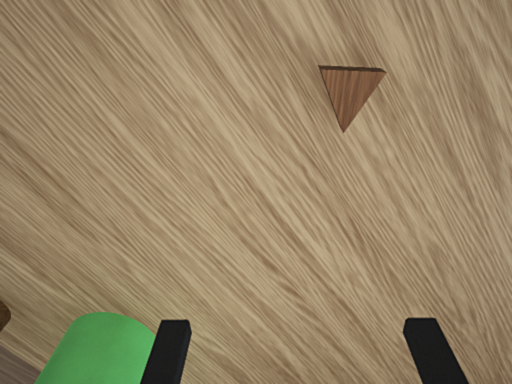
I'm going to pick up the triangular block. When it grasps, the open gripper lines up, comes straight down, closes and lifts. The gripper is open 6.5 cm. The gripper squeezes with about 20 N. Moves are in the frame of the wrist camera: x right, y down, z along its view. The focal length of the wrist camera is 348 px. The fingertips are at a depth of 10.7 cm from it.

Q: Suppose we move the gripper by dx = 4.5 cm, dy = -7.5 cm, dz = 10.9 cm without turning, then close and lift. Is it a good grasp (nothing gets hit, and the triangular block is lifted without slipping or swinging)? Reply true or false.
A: false
